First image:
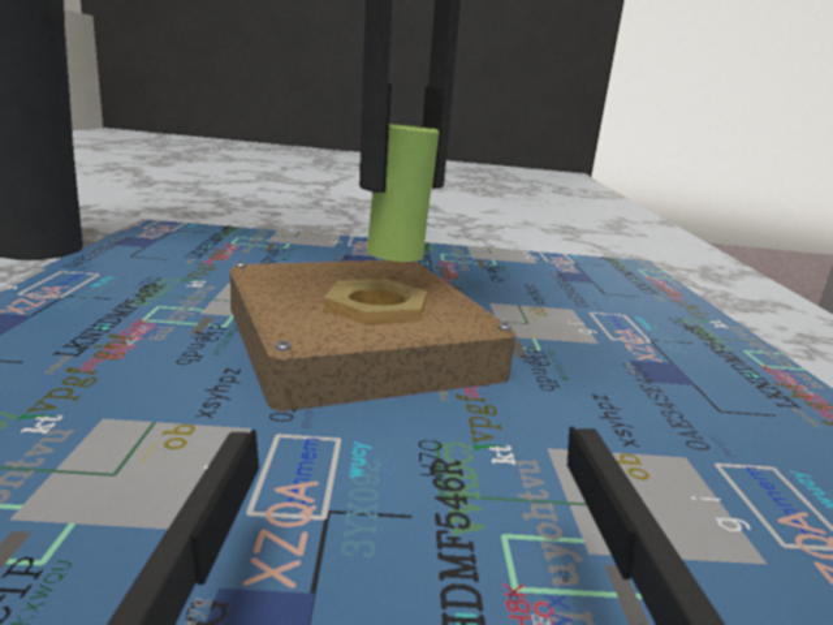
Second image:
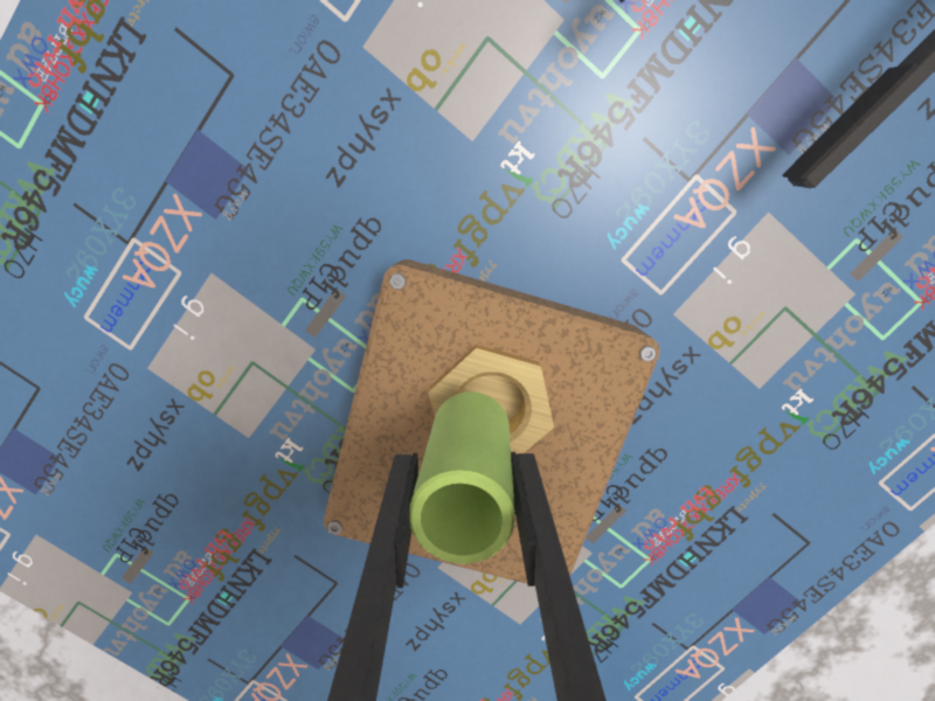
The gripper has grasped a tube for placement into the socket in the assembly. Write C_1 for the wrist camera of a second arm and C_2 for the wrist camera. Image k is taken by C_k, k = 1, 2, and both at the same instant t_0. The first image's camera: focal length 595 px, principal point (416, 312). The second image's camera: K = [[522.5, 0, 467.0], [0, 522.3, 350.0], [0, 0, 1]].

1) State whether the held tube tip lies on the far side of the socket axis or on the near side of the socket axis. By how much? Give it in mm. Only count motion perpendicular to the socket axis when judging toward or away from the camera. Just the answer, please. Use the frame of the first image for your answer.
3.7 mm to the far side
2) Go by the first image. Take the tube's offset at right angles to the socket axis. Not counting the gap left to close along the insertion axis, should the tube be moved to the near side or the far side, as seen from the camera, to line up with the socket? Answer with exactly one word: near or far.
near
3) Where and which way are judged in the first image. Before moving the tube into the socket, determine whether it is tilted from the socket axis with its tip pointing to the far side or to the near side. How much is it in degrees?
1° to the near side
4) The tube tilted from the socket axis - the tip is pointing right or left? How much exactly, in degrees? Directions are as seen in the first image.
2° left
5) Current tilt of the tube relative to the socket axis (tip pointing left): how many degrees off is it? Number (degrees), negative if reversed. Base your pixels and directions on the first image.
2
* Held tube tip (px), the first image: (394, 253)
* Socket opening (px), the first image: (377, 294)
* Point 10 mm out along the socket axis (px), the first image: (378, 272)
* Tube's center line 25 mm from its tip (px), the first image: (401, 195)
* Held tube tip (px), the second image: (471, 427)
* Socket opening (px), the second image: (491, 410)
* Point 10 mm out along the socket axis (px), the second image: (492, 420)
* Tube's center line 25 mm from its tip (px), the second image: (467, 463)
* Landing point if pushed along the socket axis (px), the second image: (471, 407)
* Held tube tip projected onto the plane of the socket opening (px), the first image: (391, 292)
